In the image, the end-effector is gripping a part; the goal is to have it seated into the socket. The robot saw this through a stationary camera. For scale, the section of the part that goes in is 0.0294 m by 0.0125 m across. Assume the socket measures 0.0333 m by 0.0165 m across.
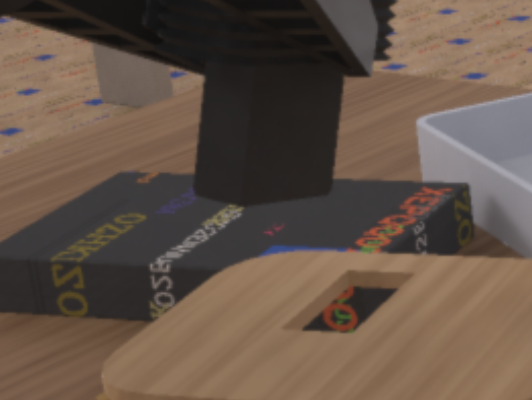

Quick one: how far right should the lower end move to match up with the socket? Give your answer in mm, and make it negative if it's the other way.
15
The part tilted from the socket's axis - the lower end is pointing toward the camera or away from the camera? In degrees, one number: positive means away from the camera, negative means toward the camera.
-7
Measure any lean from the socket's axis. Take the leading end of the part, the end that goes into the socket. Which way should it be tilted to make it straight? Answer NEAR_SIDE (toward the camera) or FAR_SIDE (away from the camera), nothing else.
FAR_SIDE
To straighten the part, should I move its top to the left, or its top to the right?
Top to the left
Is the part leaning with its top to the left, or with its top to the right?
Top to the right
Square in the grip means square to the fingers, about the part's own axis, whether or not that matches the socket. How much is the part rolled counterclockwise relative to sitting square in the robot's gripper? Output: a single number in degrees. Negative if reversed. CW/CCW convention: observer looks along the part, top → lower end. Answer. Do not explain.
-12
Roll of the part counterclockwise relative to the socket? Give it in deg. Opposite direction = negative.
-13
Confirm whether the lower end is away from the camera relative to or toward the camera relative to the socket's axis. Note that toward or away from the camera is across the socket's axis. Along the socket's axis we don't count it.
Toward
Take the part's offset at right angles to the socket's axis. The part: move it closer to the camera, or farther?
Farther
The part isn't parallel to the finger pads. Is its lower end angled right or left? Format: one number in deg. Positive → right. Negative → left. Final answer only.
-9
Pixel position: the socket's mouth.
[350, 300]
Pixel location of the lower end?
[263, 195]
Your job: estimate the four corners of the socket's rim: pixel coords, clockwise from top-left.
[280, 329], [347, 270], [415, 273], [352, 333]
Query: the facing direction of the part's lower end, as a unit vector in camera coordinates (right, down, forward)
[-0.13, 0.98, 0.15]
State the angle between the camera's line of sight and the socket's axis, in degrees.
69
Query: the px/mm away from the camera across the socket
1.7
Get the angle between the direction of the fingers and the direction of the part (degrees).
69
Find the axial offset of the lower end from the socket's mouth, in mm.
27
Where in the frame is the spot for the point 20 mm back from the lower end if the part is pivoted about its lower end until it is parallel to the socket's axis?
[250, 102]
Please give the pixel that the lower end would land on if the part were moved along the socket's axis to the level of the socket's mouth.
[280, 314]
